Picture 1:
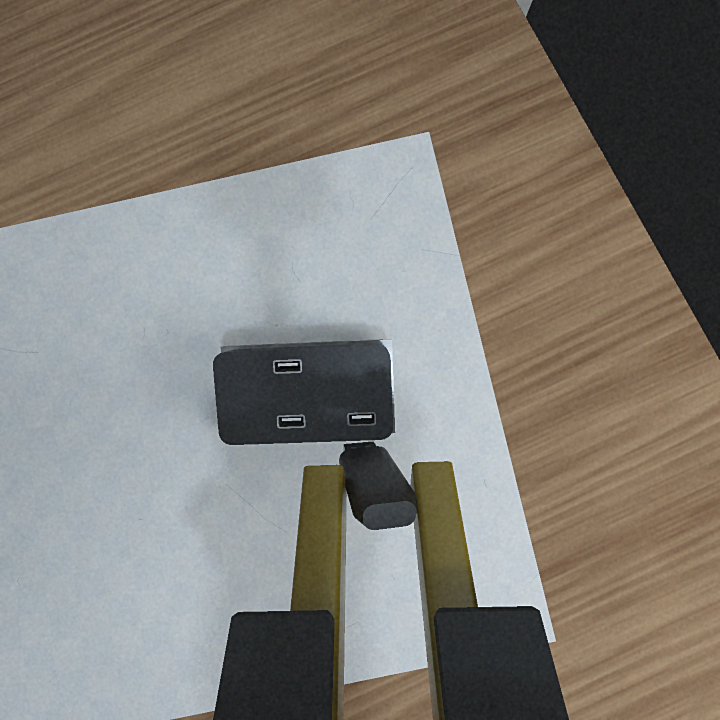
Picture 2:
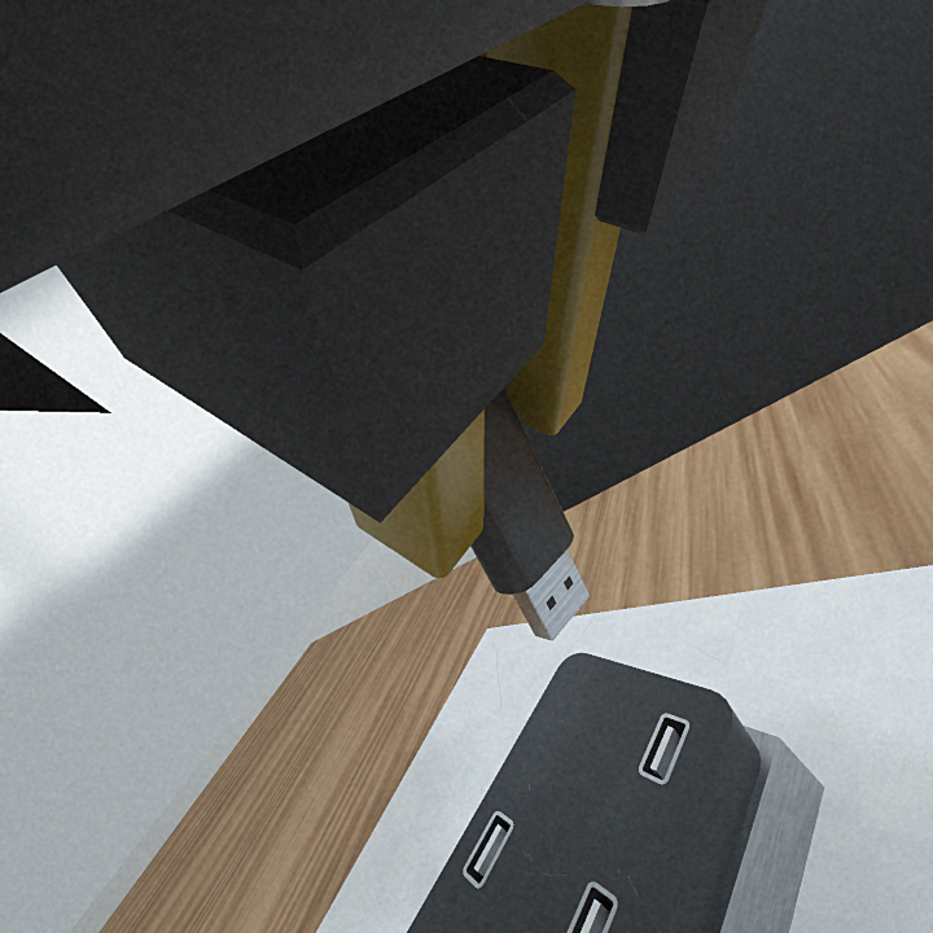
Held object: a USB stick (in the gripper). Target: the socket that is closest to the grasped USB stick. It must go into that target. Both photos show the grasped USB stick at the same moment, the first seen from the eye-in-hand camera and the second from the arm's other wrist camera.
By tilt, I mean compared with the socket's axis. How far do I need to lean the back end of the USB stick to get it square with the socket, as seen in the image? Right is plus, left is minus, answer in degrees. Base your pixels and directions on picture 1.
-10°
